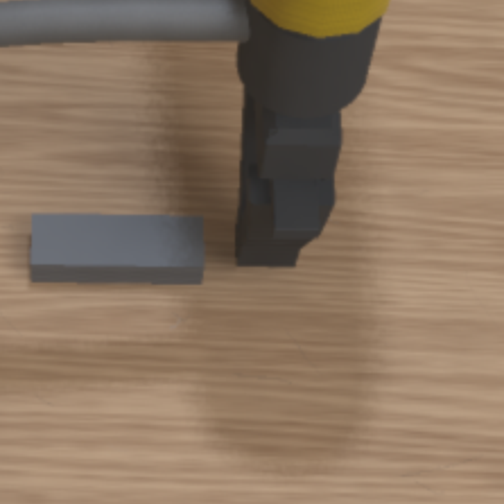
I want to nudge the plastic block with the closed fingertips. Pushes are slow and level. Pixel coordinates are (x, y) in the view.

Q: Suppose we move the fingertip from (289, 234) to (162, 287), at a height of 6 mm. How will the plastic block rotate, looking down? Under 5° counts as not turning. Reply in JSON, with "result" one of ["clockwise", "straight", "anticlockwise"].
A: {"result": "clockwise"}
